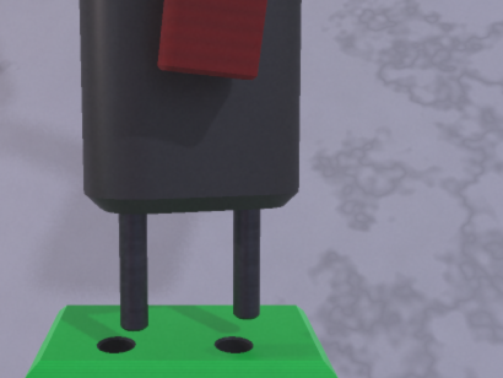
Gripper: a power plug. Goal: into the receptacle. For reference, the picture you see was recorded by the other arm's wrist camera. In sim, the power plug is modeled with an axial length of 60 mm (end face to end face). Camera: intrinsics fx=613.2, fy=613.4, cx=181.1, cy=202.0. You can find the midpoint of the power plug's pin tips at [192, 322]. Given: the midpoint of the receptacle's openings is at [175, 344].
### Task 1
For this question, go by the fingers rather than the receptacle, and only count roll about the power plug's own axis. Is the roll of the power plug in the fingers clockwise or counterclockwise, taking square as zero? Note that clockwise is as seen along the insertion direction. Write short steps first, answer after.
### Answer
Across its leading end, its midline runs from [121, 329] to [258, 315]
Square in the fingers, that would run from [119, 325] to [262, 319]
So it's rolled about 11° counterclockwise
Answer: Counterclockwise

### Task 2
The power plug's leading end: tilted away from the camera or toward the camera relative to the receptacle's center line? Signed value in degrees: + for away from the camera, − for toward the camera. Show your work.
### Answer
If it were straight, the power plug would be seen about 67° from end-on
It's seen about 73° from end-on
Its rear end leans 73 - 67 = 6° away from the camera, so its leading end points toward the camera
Answer: -6

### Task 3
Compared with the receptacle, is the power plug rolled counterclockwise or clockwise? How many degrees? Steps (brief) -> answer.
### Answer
Across its leading end, its midline runs from [121, 329] to [258, 315]
Matched to the receptacle, that would run from [120, 322] to [264, 321]
So it's rolled about 18° counterclockwise
Answer: Counterclockwise, 18 degrees

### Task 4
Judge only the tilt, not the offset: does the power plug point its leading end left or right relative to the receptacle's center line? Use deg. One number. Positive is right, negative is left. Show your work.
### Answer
Leading end at [192, 322]
30 mm back along its center line: [191, 134]
If it were straight, that would be at [192, 135]
The difference has a component of 1.4 px left
At about 6.53 px/mm, that's 1.4 / 6.53 = 0.2 mm
Its rear end leans asin(0.2 / 30) = 0° that way
Answer: 0

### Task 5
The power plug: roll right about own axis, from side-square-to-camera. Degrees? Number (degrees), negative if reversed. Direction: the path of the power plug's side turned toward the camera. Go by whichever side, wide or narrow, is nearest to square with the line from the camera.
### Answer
19

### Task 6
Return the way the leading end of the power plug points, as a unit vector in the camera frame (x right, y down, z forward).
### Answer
[0.01, 0.99, 0.10]

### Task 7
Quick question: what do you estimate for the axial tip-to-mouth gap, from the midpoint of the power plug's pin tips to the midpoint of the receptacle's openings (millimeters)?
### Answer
3.7 mm

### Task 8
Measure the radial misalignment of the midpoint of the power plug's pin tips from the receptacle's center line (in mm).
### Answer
2.8 mm
